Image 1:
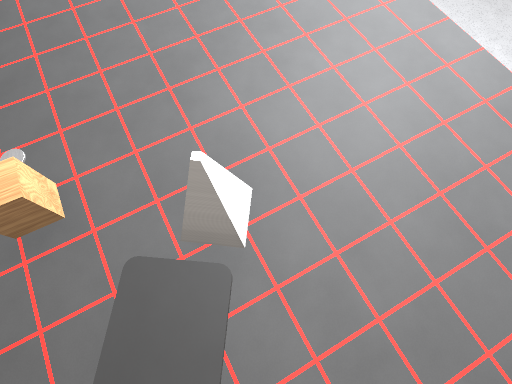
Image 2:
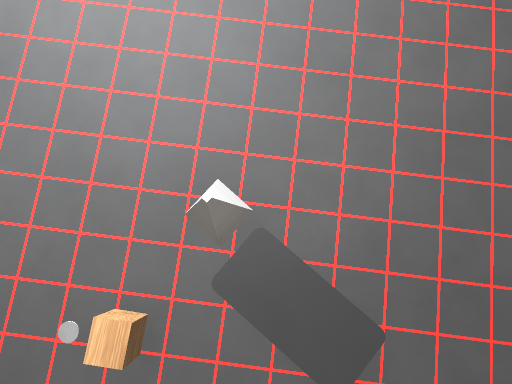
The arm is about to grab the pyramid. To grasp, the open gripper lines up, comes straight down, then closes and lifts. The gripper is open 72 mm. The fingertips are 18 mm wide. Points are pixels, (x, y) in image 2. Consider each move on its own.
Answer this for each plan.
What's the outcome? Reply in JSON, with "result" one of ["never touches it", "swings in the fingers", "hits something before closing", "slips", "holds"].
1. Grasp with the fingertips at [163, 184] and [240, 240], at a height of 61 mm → {"result": "holds"}
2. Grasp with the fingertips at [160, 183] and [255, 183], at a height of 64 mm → {"result": "slips"}
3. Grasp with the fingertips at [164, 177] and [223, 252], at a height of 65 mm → {"result": "slips"}
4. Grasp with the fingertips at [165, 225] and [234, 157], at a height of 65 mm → {"result": "holds"}
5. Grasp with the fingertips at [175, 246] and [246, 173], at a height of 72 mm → {"result": "holds"}
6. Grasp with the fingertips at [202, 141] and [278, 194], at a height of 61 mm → {"result": "never touches it"}
